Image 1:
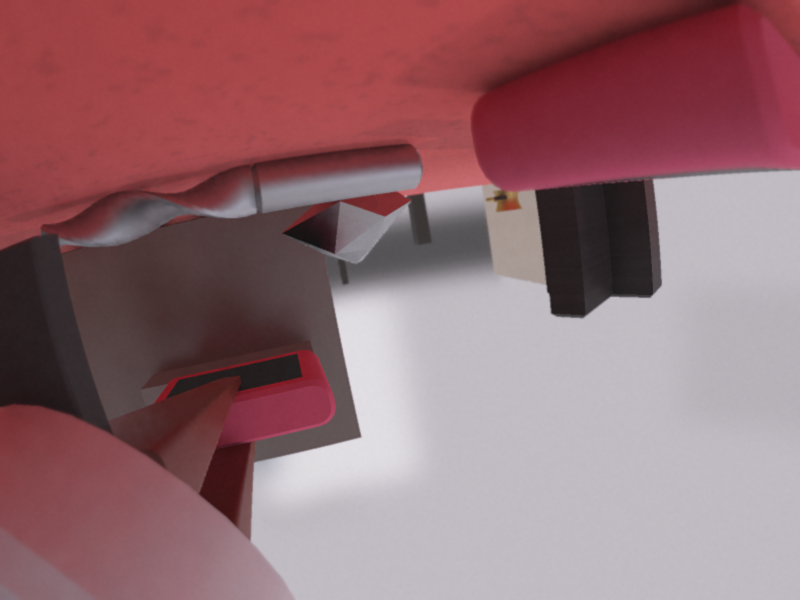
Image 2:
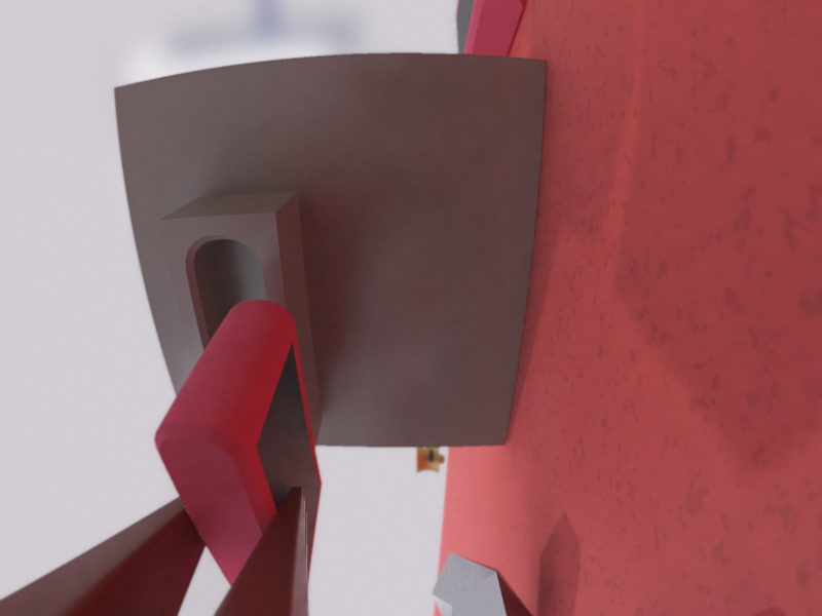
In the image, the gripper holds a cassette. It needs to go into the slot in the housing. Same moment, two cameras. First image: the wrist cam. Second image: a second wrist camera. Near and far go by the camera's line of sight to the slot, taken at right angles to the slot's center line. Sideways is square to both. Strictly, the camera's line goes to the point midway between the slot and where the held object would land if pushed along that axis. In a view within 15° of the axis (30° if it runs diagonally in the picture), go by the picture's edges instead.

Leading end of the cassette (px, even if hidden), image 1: [243, 382]
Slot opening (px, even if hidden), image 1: [233, 405]
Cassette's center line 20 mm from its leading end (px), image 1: [239, 400]
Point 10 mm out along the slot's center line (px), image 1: [231, 415]
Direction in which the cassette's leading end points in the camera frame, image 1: [-0.28, -0.11, 0.95]
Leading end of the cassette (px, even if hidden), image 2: [279, 410]
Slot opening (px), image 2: [239, 358]
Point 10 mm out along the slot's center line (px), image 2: [226, 382]
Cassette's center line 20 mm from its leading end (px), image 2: [260, 475]
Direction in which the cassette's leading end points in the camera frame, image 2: [-0.03, -0.46, 0.89]
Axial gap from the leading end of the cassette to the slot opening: 9.7 mm
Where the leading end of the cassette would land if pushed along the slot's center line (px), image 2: [288, 385]
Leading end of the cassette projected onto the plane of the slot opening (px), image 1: [244, 374]
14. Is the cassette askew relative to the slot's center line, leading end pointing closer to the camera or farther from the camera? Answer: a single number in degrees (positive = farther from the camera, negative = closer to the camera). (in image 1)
2
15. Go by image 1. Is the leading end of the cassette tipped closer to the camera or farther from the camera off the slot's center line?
Farther
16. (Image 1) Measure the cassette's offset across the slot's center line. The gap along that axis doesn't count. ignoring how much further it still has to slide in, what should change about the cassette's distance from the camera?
make it farther
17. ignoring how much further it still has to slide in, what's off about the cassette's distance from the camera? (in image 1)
it's too close
